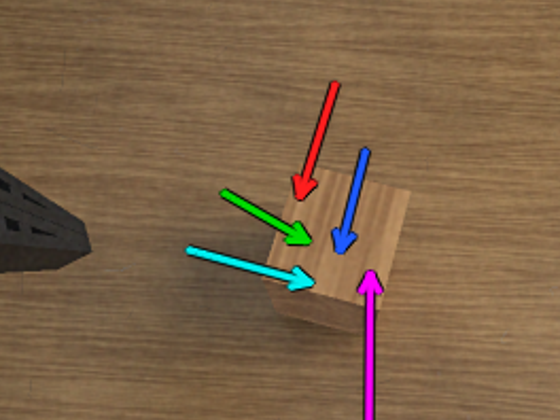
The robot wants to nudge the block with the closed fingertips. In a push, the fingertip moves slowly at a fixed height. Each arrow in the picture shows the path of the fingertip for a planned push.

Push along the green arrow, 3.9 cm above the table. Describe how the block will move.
It slides along with almost no turn.

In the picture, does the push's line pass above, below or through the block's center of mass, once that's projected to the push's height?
Through it

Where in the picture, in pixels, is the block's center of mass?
[337, 257]

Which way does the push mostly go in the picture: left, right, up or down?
right

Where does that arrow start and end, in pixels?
From [224, 193] to [307, 240]
